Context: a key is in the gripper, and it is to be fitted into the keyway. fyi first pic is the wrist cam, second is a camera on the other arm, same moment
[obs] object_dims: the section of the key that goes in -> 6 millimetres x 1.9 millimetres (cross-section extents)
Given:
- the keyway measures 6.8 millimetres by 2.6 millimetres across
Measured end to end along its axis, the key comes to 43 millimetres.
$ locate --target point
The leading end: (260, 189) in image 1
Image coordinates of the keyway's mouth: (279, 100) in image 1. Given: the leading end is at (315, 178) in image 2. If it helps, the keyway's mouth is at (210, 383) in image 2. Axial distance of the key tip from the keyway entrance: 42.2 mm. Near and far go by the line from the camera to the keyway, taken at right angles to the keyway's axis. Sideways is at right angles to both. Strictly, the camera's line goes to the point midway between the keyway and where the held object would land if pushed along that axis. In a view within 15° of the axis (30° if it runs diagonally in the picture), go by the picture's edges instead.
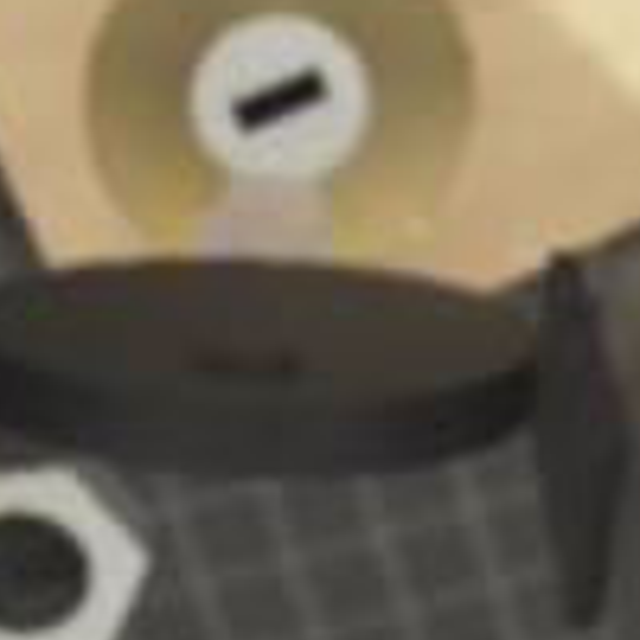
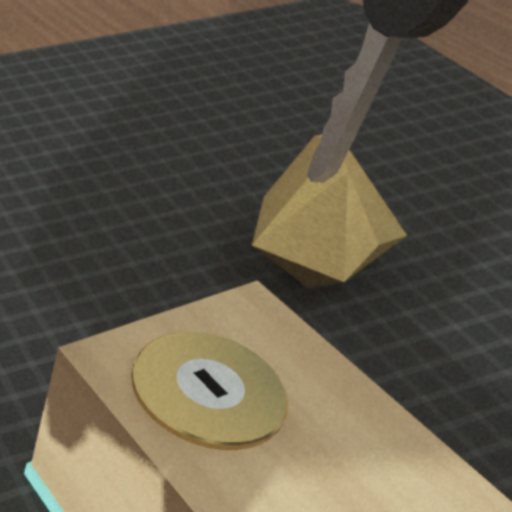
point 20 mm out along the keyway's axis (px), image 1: (279, 155)
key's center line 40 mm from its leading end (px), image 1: (246, 413)
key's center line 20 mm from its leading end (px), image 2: (379, 40)
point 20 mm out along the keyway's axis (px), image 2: (247, 299)
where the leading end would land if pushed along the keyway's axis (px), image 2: (222, 379)
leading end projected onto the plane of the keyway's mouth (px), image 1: (266, 64)
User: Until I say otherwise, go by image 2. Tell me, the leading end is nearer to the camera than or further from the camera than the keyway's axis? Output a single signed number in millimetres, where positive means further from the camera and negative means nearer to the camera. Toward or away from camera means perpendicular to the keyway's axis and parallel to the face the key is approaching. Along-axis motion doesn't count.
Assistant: +2.2
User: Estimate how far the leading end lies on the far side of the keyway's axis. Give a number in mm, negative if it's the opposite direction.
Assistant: +2.2
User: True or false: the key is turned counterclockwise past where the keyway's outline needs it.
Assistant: False
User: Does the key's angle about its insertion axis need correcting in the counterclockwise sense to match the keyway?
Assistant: Yes.
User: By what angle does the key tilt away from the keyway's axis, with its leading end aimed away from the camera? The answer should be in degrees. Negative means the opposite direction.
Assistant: 0
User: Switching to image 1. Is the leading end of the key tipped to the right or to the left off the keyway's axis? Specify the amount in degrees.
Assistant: 0°
